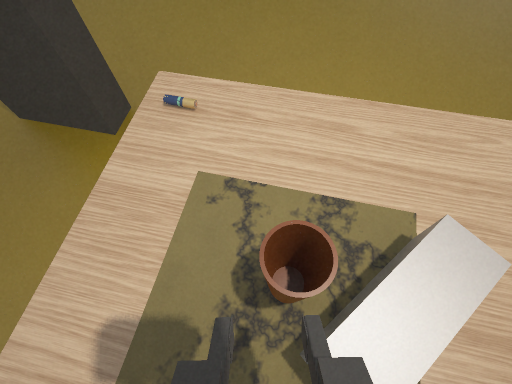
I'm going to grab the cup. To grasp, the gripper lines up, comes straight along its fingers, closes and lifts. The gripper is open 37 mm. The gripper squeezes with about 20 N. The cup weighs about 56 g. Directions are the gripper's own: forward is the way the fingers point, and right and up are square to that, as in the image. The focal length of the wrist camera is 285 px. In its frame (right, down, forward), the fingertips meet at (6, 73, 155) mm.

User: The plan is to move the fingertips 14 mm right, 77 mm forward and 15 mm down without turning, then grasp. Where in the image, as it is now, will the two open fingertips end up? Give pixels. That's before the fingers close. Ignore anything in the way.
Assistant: (259, 271) and (304, 270)

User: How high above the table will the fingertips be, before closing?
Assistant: 89 mm

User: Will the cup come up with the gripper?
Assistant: No.

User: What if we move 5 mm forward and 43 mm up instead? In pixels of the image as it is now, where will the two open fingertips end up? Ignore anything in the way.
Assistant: (229, 251) and (301, 249)

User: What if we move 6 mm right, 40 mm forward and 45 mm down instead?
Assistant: (249, 337) and (301, 336)

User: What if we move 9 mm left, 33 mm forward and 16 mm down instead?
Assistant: (224, 310) and (280, 308)
